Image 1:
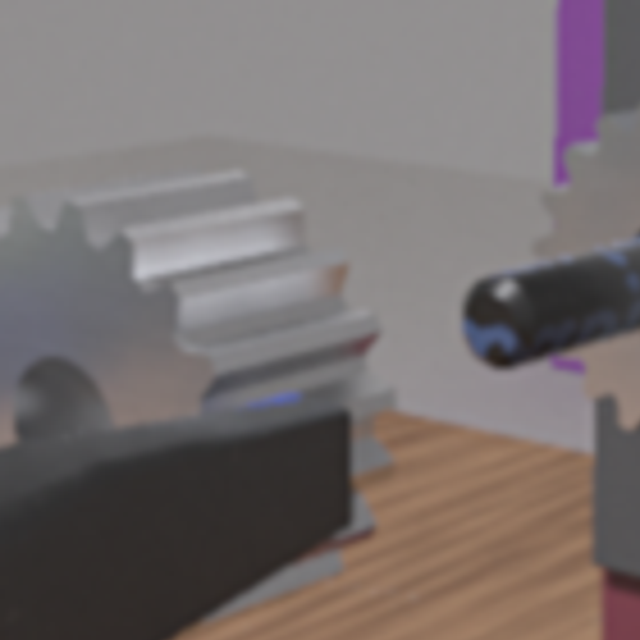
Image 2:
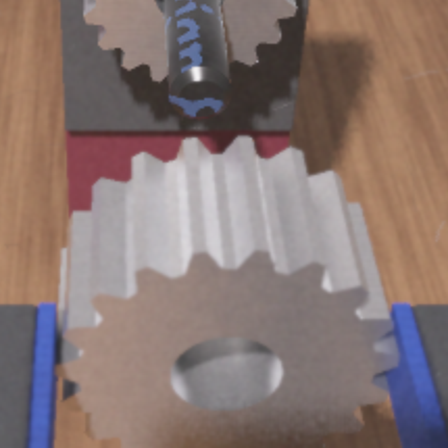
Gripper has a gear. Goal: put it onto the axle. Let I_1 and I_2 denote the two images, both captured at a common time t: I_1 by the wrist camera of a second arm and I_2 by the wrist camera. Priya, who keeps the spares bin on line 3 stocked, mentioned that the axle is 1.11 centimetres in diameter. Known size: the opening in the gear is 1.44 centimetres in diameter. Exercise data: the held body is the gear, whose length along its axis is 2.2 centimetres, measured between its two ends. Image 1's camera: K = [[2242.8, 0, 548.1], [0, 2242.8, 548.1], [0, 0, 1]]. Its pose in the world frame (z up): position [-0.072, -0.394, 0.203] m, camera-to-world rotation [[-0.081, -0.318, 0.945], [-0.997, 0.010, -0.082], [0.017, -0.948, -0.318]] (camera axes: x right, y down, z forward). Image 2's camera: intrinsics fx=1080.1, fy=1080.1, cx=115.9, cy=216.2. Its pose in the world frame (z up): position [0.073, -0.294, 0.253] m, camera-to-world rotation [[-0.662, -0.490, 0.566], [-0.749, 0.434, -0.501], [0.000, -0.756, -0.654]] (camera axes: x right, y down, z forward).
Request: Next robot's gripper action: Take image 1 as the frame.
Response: It's lined up and straight, so slide it straight on.
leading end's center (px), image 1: x=231, y=387
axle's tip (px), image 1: x=489, y=325
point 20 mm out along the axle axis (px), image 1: x=374, y=357
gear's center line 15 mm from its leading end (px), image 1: x=120, y=417
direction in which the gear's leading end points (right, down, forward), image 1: [0.60, -0.25, 0.76]
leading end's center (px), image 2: x=214, y=258
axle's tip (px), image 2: x=201, y=98
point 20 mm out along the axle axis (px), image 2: x=208, y=170
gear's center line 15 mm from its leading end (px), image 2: x=222, y=335
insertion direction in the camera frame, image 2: [0.00, -0.65, 0.76]
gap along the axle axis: 41.2 mm
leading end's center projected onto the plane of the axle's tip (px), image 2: x=198, y=95
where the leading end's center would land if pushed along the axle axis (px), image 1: x=485, y=319
